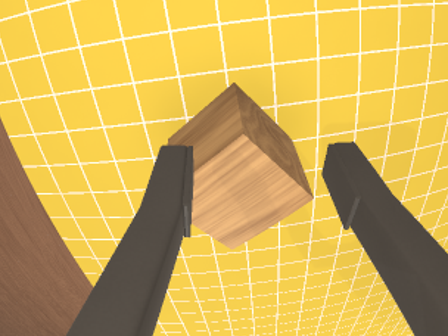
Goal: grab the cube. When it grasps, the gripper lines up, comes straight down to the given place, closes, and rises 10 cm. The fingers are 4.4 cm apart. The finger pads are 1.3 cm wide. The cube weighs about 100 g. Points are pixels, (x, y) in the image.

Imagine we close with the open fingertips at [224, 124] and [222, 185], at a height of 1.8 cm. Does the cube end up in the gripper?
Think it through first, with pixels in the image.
Way in: a finger hits the cube at [213, 162].
Answer: No.
